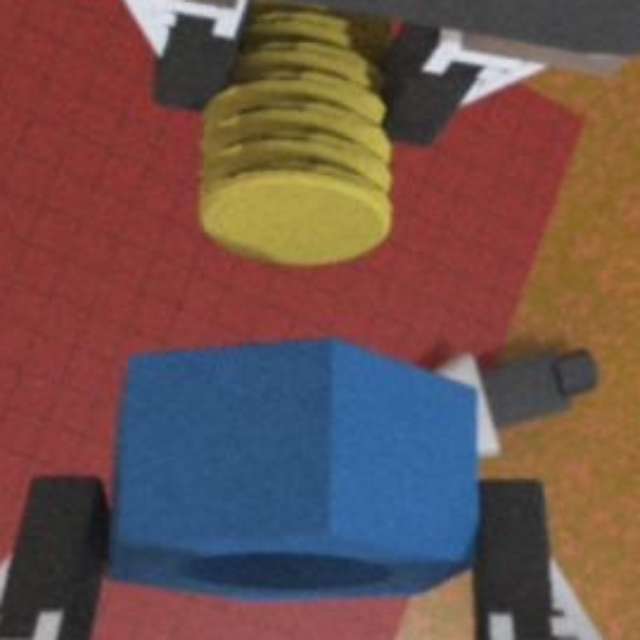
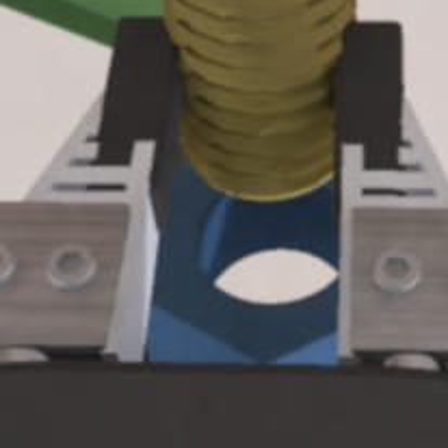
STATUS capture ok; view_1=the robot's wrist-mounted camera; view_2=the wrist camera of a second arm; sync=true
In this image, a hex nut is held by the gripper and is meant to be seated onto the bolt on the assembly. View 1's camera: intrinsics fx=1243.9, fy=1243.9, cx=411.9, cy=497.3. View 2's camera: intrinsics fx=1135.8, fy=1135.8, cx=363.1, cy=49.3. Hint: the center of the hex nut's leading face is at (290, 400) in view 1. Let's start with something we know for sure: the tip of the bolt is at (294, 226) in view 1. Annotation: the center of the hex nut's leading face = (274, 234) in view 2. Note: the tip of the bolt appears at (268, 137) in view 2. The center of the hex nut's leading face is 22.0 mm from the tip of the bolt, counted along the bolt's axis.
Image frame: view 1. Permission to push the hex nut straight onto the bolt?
Yes. It's lined up and straight, so slide it straight on.
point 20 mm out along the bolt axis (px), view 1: (290, 384)
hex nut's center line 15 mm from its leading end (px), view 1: (286, 526)
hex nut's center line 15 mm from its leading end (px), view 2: (277, 291)
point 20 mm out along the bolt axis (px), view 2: (273, 226)
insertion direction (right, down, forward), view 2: [0.02, -0.72, -0.69]
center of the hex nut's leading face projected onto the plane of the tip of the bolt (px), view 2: (268, 137)
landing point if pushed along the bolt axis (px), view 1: (294, 226)
